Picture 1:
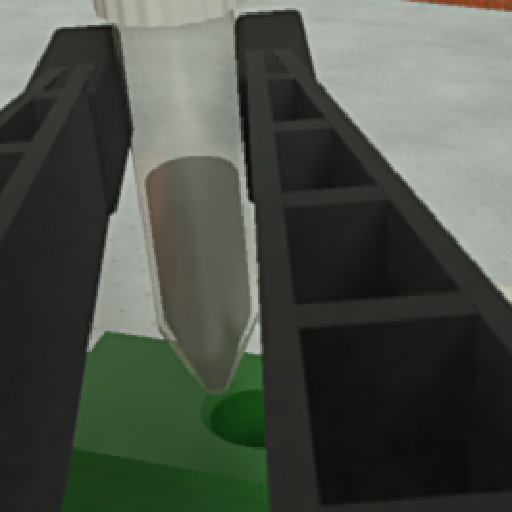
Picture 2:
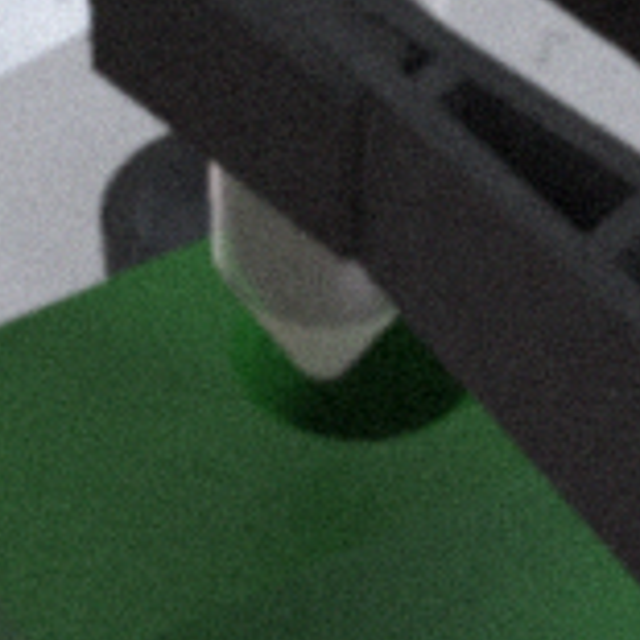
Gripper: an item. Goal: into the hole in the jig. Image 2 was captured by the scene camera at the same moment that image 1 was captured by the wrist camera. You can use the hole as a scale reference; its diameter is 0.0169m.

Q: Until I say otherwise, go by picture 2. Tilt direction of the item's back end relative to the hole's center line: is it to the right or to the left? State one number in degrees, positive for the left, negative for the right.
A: -2
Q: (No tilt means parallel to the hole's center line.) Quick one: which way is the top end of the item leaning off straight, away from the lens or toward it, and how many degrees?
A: Toward the lens, 9°
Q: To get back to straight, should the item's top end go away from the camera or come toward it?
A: Away
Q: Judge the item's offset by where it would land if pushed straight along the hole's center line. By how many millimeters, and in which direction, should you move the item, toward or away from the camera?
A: 7.4 mm away from the camera
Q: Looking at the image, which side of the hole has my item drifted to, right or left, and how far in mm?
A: Left, 3.0 mm
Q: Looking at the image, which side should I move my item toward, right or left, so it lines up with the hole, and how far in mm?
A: Right, 3.0 mm
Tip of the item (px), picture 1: (216, 386)
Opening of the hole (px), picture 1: (260, 409)
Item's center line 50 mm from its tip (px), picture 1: (183, 106)
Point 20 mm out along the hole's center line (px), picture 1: (262, 303)
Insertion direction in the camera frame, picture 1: [-0.01, 0.95, 0.31]
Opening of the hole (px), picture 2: (362, 346)
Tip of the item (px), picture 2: (323, 356)
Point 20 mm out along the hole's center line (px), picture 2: (355, 154)
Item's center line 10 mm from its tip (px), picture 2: (324, 275)
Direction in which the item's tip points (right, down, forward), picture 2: [-0.08, 0.58, 0.81]
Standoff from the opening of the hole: 6.6 mm
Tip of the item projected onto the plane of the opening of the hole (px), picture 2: (325, 418)
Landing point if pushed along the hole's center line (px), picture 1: (216, 421)
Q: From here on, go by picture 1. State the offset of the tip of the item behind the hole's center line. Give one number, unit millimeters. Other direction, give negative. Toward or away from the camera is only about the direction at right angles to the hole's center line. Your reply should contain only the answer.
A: -3.3
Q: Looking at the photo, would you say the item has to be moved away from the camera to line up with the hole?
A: Yes
